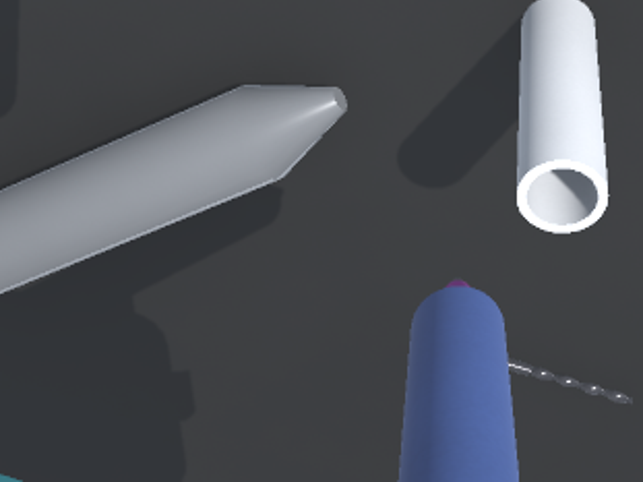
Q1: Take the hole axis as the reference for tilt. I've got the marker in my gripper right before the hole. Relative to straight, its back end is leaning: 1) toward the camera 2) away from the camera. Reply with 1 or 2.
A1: 1
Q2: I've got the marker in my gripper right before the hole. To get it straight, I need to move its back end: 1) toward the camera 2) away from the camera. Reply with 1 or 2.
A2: 2
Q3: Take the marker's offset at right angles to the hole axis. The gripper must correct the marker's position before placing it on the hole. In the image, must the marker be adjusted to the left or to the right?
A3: To the right
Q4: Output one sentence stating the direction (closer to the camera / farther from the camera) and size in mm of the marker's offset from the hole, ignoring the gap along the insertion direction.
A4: The marker is 13.9 mm closer to the camera.
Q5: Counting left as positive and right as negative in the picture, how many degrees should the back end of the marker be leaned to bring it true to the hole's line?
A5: 3.6°
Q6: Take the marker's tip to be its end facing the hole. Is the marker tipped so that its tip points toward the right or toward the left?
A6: Its tip points toward the left.
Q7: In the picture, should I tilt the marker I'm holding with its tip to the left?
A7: No
